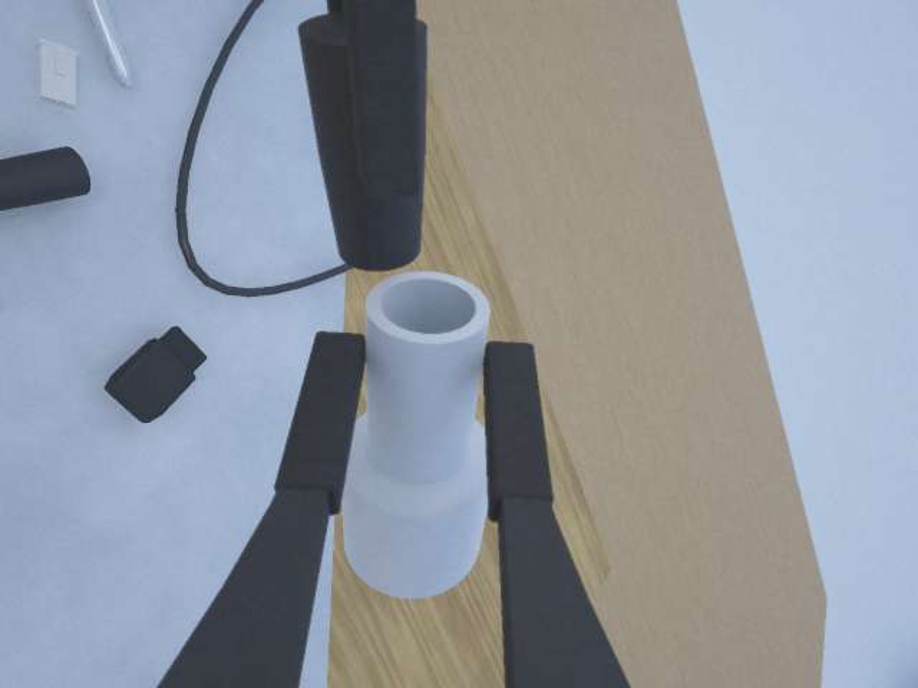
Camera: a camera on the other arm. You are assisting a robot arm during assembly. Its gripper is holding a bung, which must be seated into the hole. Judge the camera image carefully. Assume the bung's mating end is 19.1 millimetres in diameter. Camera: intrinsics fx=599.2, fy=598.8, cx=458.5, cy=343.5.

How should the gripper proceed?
Tilt the bung's rear end 4° to the right and 3° away from the viewer, pivoting on its tip. Shift the bung 10.2 mm to the right and 7.1 mm toward the viewer. Then push it straight in.

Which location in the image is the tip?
(379, 247)

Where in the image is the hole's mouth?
(428, 304)

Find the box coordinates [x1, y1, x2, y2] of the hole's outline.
[380, 278, 475, 333]

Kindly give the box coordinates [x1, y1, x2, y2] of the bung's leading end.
[338, 226, 420, 271]

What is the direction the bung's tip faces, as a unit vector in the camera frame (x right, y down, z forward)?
[-0.03, 0.74, 0.67]

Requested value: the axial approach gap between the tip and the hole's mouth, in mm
8.5 mm

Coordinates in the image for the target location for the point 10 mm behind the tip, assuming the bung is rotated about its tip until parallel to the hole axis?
(380, 202)

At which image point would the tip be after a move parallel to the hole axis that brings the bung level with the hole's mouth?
(379, 283)
